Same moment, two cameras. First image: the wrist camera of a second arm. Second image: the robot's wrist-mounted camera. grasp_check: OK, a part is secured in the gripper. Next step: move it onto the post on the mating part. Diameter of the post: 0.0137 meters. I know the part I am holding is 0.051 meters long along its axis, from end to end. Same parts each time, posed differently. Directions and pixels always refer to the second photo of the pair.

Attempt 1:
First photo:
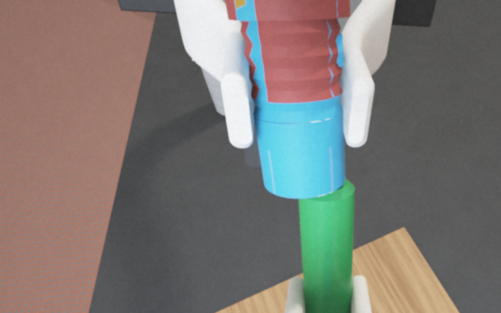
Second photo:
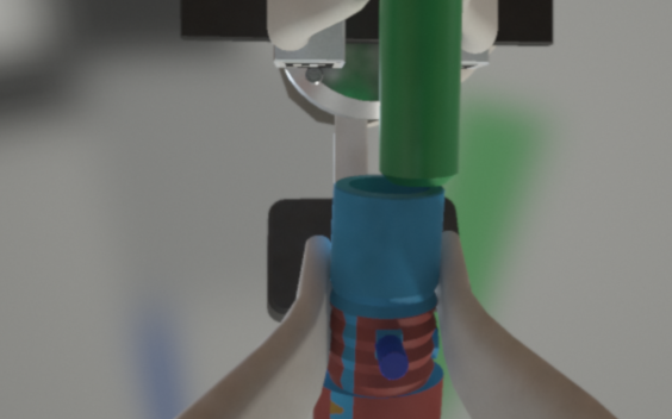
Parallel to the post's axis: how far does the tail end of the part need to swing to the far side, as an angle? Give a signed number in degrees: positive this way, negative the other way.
0
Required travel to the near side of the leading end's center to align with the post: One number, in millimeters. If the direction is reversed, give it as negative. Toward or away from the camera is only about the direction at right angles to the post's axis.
0.0
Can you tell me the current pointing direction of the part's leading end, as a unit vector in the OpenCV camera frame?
[0.06, -0.99, -0.12]

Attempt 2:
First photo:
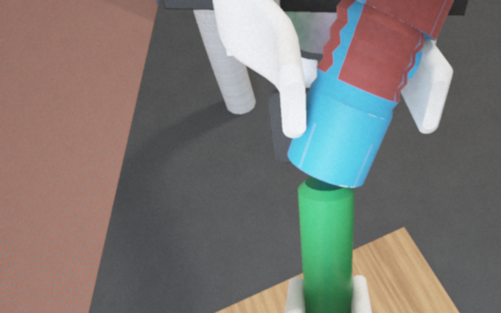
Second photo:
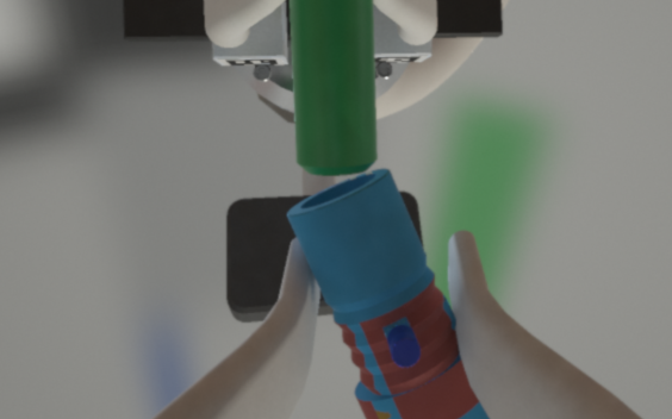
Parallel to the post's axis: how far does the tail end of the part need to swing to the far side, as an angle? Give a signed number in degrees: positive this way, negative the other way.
+3
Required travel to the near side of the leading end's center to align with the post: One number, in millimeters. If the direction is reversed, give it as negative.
0.0
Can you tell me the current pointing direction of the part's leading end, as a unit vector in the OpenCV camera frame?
[-0.38, -0.92, -0.10]

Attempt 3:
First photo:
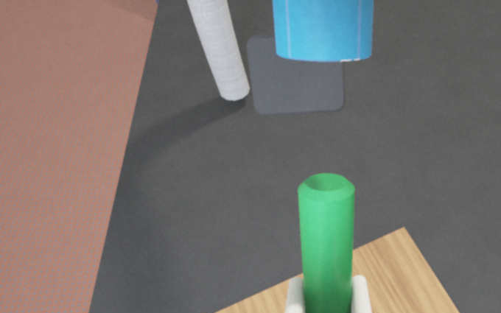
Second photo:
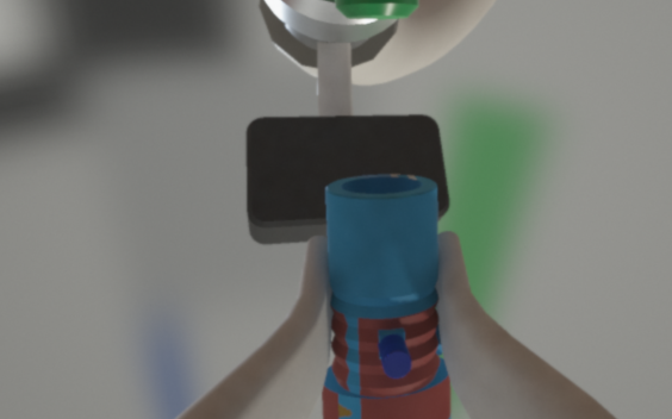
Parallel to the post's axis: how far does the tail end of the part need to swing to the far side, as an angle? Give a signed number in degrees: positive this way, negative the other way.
0
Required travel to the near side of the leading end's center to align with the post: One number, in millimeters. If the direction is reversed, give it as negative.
0.0
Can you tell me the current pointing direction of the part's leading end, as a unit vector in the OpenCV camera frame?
[-0.02, -0.99, -0.12]

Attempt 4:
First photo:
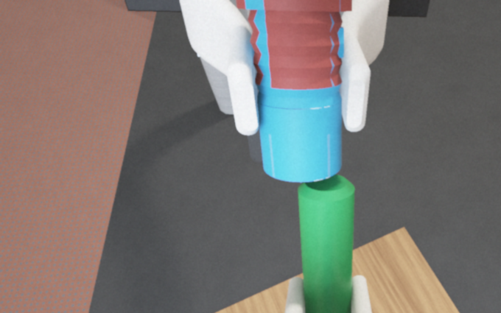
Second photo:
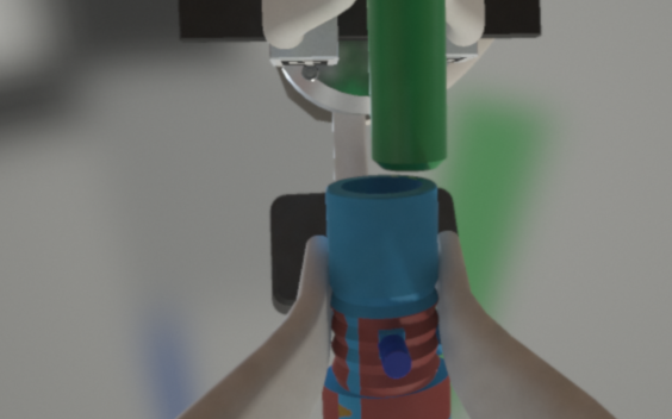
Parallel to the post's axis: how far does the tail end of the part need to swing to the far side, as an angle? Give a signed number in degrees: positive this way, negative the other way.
0
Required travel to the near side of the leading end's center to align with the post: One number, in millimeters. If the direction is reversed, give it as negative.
-5.6
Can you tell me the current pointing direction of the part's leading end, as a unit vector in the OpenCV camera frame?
[-0.02, -0.99, -0.12]

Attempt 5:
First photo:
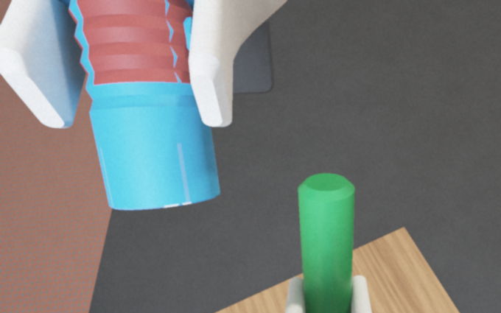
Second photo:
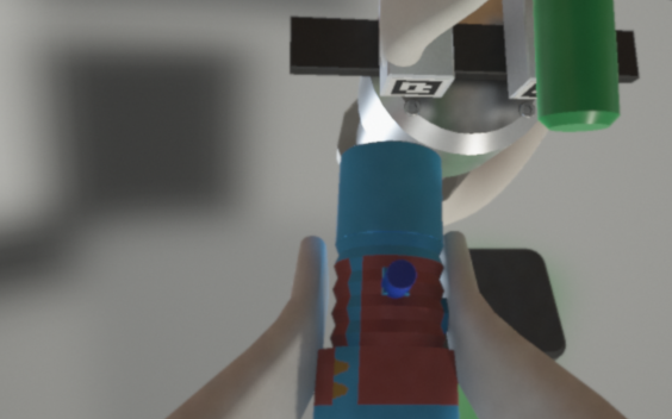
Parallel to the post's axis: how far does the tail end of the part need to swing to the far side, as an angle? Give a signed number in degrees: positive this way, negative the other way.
+18
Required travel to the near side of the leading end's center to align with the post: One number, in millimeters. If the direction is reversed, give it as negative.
+7.8
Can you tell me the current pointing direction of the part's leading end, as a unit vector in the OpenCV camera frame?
[0.00, -0.90, 0.43]

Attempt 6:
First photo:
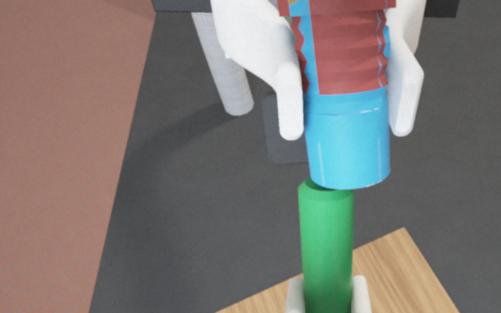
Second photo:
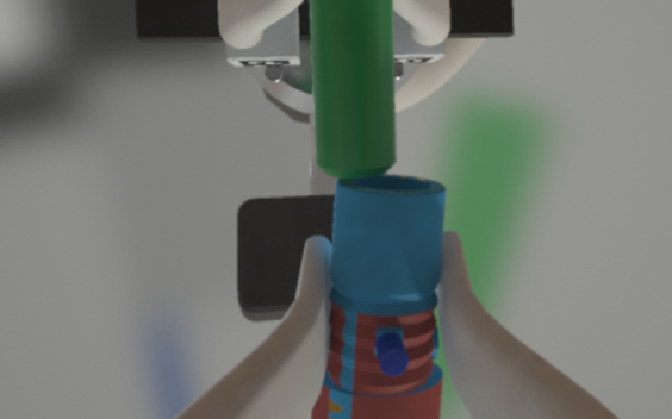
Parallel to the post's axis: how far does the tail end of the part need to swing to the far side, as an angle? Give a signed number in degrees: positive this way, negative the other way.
+1
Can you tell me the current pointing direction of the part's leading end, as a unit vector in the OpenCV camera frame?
[0.07, -0.99, -0.09]
